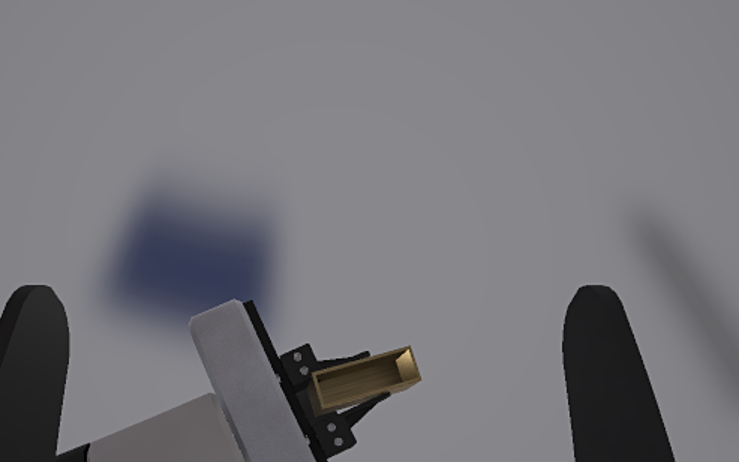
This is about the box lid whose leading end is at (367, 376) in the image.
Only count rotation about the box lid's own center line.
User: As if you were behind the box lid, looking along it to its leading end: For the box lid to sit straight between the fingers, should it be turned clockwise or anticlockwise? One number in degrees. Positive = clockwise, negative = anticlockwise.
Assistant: 8.5
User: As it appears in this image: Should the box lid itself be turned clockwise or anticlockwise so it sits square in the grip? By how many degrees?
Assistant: Anticlockwise, 8.5°
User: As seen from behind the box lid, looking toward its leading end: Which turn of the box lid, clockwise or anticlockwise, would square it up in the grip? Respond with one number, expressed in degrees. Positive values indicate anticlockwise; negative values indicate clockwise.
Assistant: -8.5
